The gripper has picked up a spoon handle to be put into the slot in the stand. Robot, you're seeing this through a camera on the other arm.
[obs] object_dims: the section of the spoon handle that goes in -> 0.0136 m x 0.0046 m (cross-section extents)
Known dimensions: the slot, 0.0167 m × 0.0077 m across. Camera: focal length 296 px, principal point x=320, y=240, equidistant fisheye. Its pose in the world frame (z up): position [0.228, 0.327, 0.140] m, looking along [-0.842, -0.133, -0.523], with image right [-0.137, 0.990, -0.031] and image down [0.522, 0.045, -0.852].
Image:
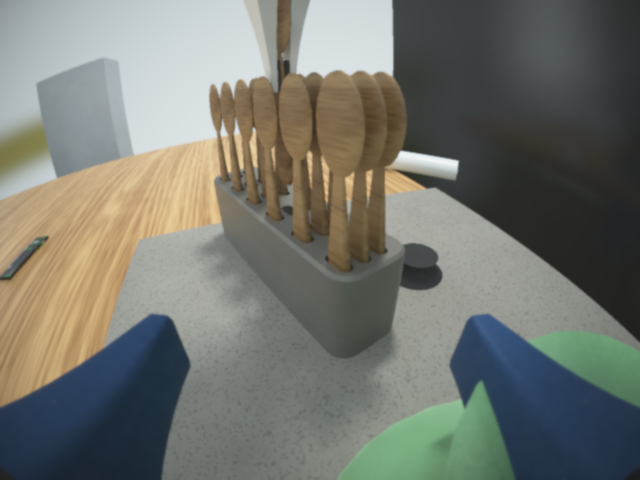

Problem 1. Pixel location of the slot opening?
x=290, y=210
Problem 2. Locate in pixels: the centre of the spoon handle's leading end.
x=287, y=183
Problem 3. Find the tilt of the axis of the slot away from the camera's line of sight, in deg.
65°
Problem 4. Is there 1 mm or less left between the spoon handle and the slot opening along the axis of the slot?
No
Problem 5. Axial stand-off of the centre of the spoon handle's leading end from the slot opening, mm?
17.9 mm
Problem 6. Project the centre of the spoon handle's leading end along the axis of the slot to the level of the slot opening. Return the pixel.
x=289, y=209
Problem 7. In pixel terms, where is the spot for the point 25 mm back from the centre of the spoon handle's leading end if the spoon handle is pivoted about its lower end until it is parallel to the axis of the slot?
x=284, y=143
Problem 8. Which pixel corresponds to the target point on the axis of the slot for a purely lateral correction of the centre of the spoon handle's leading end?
x=288, y=184
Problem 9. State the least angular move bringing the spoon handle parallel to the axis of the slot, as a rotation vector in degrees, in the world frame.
[0, 0, 0]
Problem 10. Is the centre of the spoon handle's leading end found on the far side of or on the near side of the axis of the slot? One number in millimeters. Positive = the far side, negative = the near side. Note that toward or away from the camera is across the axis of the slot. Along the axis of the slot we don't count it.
1.2
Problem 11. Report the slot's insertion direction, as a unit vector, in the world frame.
[0.00, 0.00, -1.00]
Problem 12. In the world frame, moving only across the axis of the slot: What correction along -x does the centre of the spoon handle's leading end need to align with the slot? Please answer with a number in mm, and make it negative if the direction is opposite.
-1.0
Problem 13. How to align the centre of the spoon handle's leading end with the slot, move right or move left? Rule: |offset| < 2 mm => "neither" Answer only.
neither
